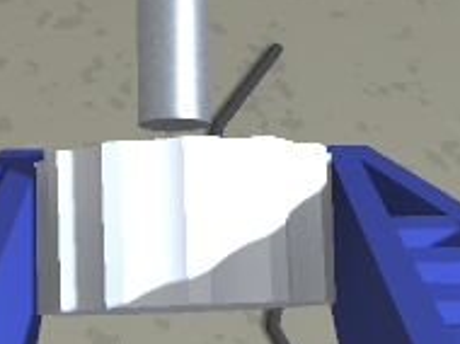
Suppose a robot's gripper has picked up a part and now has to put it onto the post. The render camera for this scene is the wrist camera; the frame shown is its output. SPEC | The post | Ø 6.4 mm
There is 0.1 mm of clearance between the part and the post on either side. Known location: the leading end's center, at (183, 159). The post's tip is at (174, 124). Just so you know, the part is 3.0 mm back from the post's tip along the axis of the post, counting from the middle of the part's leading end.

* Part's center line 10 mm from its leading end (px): (187, 272)
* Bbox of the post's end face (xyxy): [138, 117, 210, 131]
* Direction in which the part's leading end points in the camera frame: [-0.04, -0.99, 0.13]
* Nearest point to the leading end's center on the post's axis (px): (174, 158)
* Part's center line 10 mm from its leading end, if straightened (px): (184, 272)
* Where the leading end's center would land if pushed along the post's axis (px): (182, 127)
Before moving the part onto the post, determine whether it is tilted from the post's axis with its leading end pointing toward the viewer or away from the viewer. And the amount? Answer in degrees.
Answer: Toward, 1.2°
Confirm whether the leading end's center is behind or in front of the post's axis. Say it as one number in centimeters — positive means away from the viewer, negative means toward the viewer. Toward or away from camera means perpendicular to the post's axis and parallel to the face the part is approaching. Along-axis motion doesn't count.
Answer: +0.11
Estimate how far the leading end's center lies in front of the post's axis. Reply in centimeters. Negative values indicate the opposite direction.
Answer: -0.11
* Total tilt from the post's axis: 1.9°
